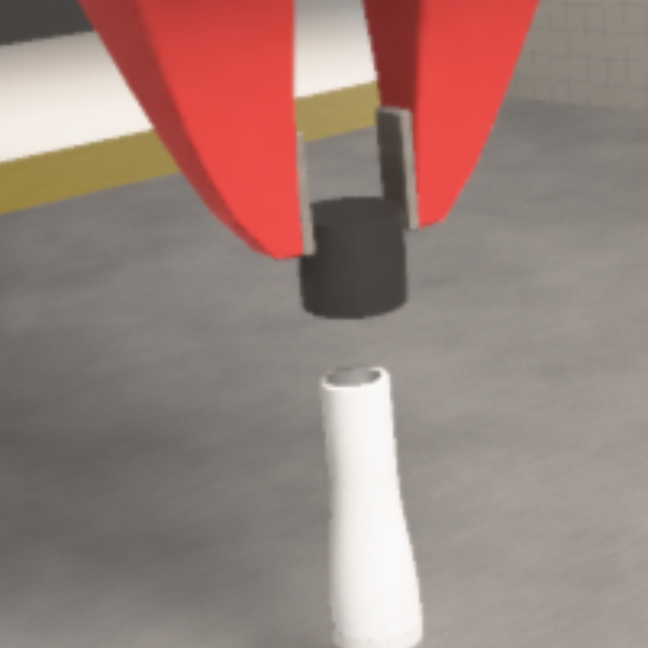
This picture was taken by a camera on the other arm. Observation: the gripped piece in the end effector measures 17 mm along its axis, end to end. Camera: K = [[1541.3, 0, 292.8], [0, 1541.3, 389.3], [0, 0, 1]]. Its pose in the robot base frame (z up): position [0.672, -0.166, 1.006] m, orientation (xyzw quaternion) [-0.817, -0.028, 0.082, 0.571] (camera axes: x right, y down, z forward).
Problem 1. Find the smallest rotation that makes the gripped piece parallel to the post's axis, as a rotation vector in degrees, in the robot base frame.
[-2, -1, 0]
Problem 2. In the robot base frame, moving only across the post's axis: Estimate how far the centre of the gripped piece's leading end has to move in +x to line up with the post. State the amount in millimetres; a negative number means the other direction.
-1.7
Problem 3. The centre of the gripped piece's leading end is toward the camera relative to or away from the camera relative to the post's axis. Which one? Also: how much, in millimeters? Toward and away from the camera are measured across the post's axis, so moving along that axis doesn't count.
Toward, 2.4 mm
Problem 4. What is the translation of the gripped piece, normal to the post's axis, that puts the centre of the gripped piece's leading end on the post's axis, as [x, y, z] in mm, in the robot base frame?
[-1.7, 2.2, 0.0]
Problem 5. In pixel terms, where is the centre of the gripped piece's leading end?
(354, 302)
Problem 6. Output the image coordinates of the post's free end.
(354, 377)
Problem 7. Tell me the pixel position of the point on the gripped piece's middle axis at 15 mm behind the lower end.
(349, 220)
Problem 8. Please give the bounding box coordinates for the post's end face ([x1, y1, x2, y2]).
[319, 365, 388, 389]
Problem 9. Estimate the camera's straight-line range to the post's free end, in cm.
28.2 cm
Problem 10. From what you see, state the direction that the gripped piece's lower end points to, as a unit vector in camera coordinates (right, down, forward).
[0.08, 0.93, 0.37]
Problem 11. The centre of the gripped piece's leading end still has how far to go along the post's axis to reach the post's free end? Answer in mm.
15.0 mm
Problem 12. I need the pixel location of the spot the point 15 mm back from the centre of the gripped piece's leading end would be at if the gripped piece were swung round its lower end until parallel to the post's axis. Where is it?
(347, 220)
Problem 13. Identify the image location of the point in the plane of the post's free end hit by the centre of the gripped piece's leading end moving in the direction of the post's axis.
(362, 381)
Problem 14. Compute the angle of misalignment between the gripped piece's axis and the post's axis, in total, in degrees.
2°
